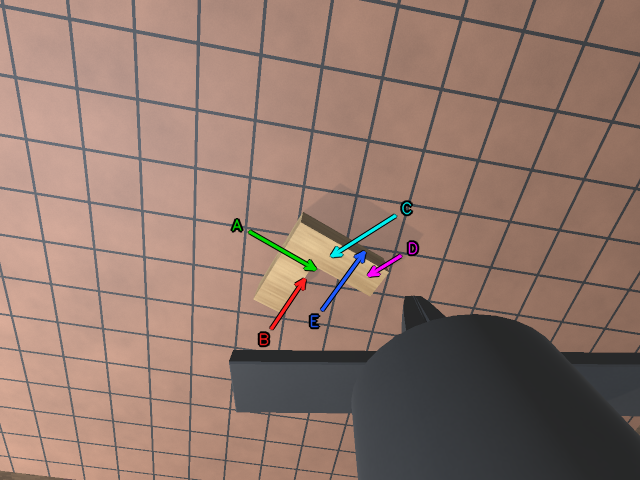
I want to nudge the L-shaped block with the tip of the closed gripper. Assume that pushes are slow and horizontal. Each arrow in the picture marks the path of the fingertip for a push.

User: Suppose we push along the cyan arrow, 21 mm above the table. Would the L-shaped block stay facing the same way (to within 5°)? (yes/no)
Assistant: yes
